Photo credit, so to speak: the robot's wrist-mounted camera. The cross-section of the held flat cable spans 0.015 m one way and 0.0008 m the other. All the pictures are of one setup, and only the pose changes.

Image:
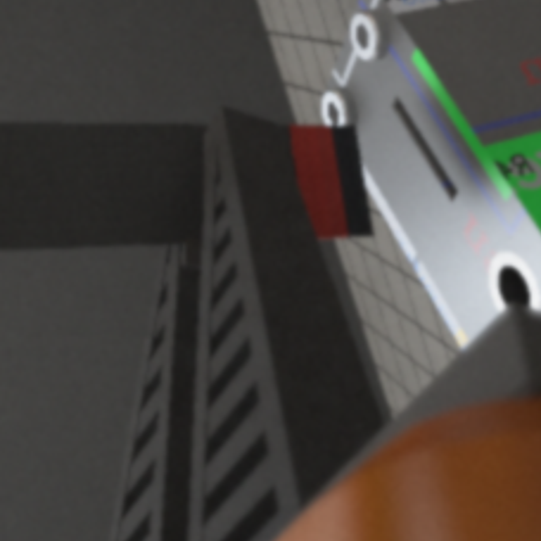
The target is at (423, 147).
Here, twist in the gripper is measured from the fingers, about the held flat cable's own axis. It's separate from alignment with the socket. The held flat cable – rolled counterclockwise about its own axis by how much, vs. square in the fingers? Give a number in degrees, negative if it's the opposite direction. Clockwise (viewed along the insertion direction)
-23

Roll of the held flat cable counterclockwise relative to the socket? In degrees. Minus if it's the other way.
-22
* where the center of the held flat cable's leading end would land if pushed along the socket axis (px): (411, 168)

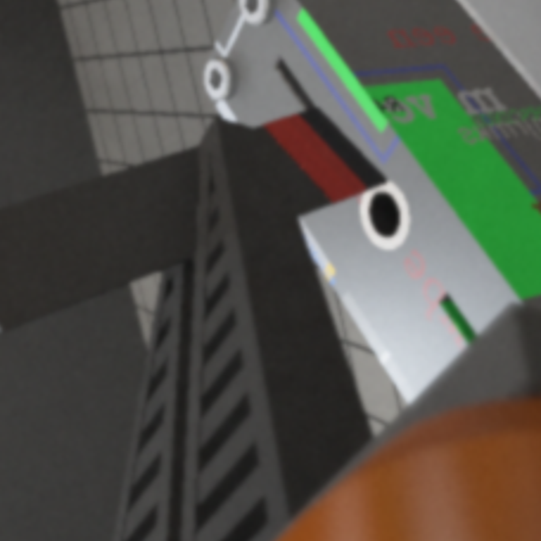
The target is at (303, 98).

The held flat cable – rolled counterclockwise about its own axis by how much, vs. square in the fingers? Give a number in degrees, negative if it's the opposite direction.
7

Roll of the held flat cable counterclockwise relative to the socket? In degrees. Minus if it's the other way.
3
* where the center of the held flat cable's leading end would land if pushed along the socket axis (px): (378, 140)

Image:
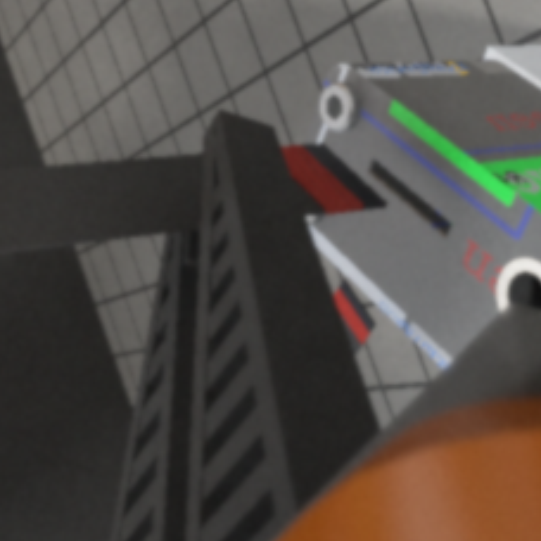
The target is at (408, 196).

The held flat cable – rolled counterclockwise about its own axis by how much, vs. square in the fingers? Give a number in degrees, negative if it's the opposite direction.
18

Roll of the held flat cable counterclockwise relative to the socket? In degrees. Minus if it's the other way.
0
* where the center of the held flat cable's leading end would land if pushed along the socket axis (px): (384, 171)

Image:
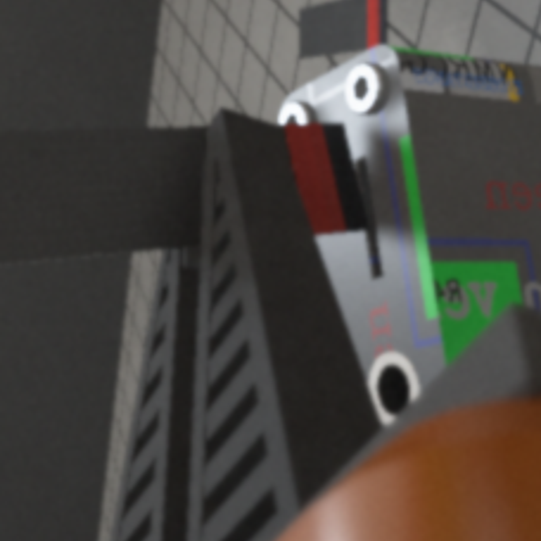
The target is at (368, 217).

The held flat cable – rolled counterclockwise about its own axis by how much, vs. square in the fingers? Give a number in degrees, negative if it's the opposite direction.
-22

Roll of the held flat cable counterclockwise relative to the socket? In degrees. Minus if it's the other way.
2
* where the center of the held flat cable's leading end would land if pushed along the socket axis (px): (362, 176)

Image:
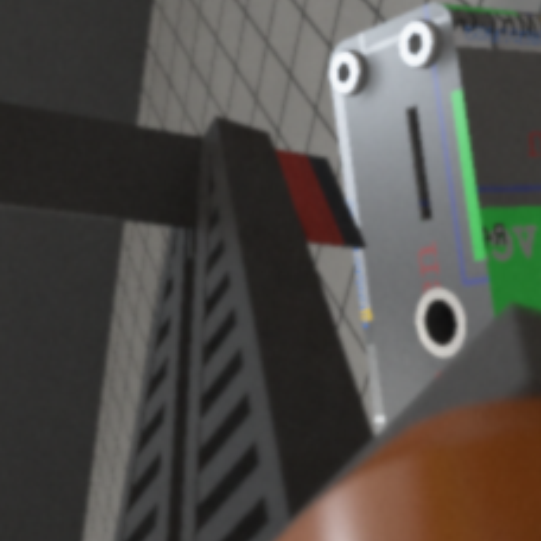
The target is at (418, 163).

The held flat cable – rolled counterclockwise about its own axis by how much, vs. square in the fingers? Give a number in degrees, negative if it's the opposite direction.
0

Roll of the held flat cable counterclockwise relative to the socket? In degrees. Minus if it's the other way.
28
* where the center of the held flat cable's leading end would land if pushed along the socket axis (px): (431, 200)

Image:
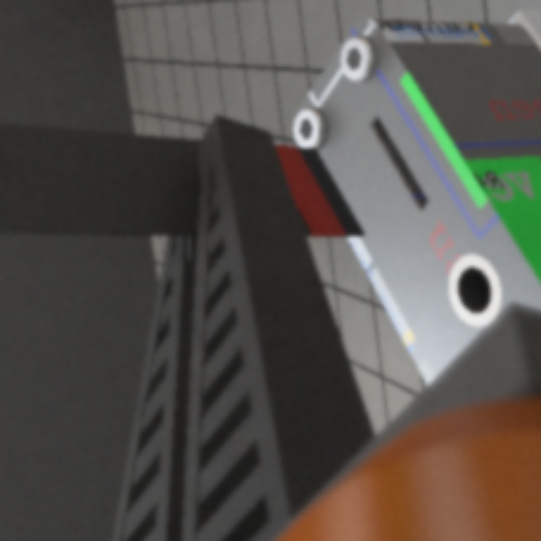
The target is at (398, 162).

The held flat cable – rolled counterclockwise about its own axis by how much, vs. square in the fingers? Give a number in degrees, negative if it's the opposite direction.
0

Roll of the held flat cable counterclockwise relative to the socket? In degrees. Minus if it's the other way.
0
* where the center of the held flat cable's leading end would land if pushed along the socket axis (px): (420, 186)

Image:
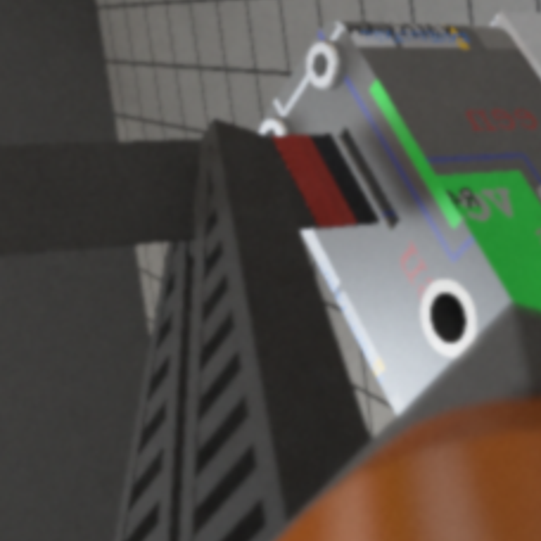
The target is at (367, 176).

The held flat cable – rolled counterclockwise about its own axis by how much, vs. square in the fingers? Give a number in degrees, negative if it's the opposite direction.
0

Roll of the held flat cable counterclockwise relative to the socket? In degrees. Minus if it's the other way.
0
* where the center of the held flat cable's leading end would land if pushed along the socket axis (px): (367, 176)

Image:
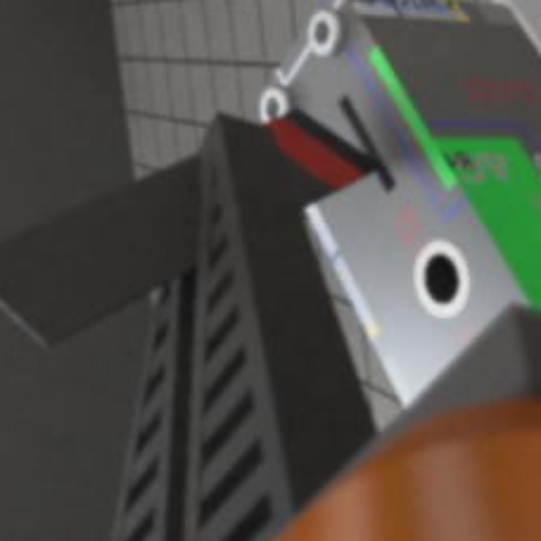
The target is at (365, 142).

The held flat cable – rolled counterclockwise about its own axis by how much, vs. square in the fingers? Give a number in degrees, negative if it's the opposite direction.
15

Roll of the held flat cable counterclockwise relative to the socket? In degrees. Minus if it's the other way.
14
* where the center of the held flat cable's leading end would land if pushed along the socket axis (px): (357, 137)
